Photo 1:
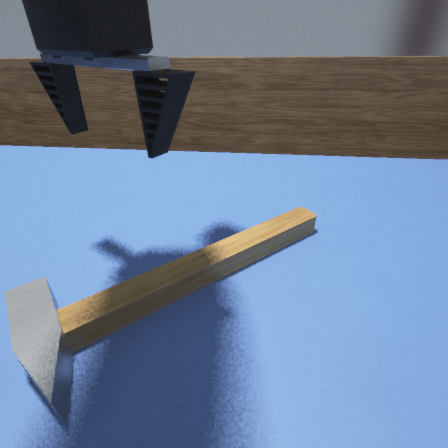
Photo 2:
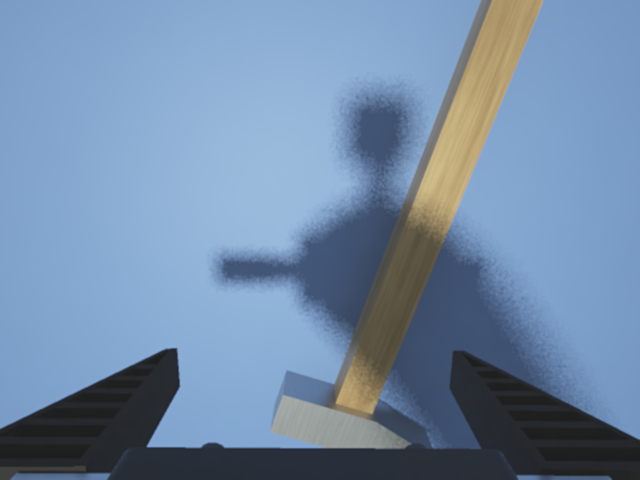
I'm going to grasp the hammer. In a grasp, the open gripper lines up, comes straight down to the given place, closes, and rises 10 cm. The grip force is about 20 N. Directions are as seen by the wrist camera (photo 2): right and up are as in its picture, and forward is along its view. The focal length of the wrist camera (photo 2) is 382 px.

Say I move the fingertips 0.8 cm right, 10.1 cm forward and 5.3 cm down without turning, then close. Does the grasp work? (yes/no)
no

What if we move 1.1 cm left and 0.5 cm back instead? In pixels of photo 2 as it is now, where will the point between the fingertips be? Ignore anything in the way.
(277, 373)

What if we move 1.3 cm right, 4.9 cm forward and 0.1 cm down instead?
(346, 333)

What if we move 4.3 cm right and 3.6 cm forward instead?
(424, 338)

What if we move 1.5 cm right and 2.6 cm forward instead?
(355, 345)

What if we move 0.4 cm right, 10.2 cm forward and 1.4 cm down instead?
(324, 332)

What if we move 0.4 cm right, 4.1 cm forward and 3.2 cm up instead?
(325, 257)
